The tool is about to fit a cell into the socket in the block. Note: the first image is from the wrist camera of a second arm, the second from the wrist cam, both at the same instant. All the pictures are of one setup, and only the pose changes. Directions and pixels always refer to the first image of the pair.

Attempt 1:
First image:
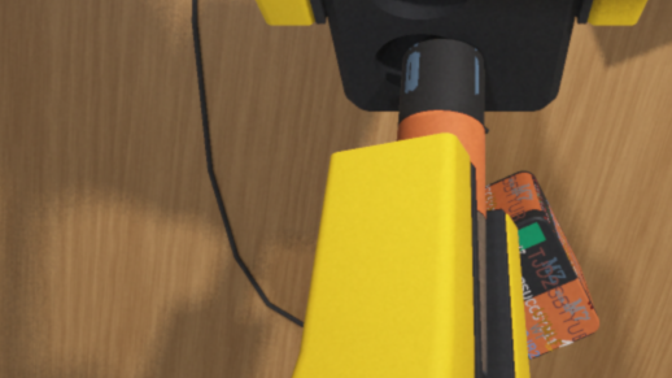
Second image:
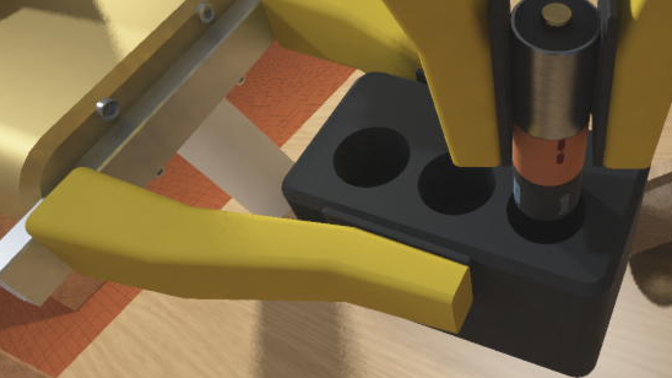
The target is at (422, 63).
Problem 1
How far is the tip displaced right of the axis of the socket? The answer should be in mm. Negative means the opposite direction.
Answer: 3.6

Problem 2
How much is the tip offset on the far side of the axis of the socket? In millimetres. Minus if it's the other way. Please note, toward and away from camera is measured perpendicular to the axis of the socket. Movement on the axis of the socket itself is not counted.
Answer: -1.5

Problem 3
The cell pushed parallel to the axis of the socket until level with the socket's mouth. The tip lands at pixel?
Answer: (443, 59)

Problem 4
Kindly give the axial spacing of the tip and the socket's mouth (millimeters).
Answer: 0.4

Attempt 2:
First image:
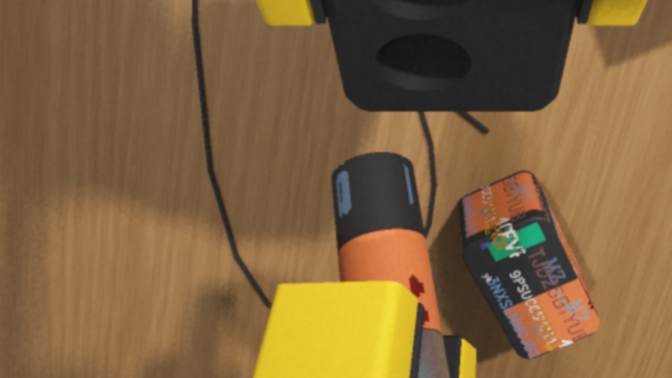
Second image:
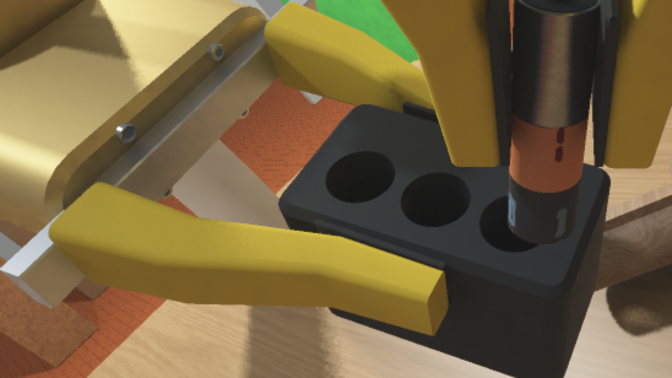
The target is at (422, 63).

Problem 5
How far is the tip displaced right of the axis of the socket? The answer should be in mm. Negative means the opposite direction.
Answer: -7.7

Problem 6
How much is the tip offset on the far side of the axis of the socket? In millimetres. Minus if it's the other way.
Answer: 10.5

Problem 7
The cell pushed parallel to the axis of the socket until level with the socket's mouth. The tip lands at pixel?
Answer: (378, 94)

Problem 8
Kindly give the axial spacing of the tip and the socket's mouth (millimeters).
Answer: 16.1

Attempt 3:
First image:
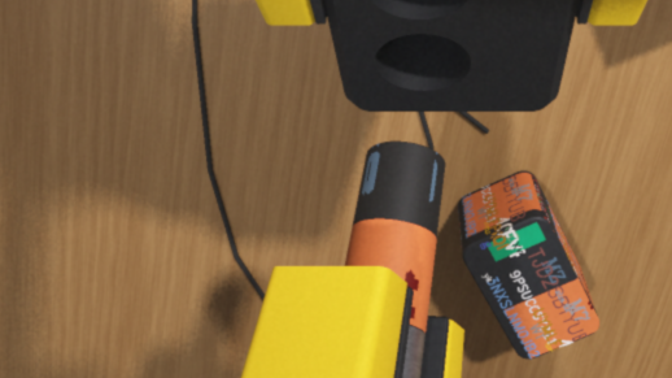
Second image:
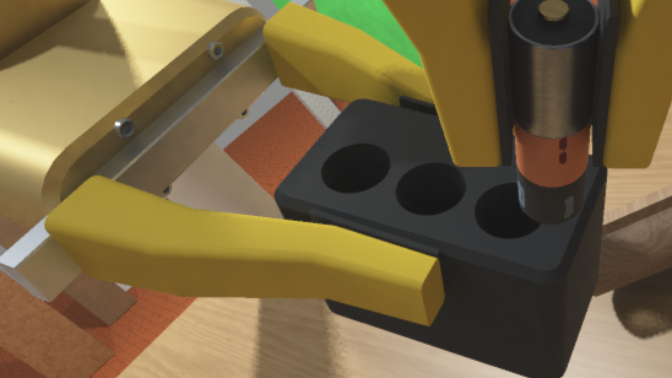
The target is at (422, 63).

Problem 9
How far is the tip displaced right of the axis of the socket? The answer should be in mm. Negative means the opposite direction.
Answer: -2.3

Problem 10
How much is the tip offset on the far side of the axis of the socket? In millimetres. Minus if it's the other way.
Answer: 11.7

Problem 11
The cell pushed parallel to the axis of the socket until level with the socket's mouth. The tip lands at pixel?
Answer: (409, 99)

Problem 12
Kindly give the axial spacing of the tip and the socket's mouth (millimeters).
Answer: 12.5

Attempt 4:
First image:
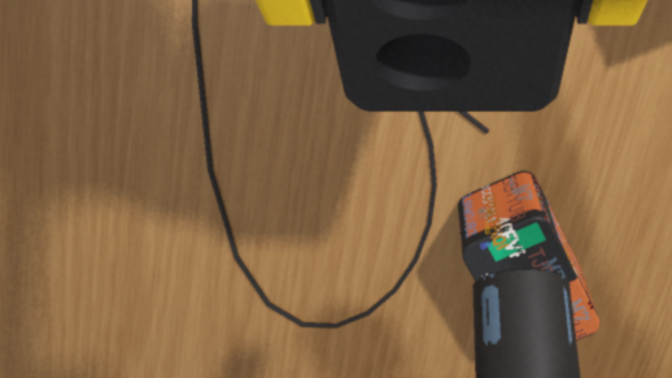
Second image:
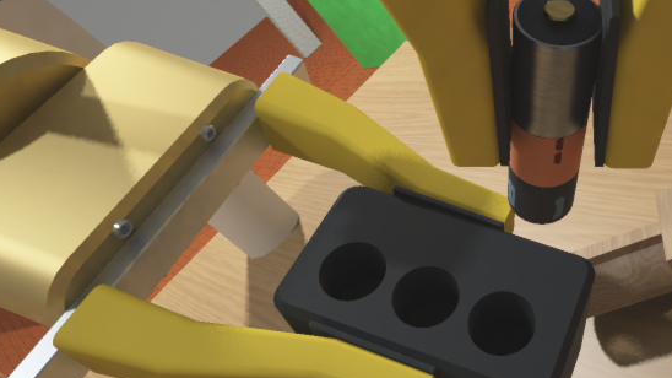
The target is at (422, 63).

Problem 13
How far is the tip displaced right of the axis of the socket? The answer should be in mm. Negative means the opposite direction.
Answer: 15.2

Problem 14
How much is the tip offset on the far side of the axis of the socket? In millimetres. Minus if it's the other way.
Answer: 4.4

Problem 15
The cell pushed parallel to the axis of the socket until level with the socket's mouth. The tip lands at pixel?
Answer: (507, 76)

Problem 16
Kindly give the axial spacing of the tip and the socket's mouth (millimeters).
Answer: 36.9
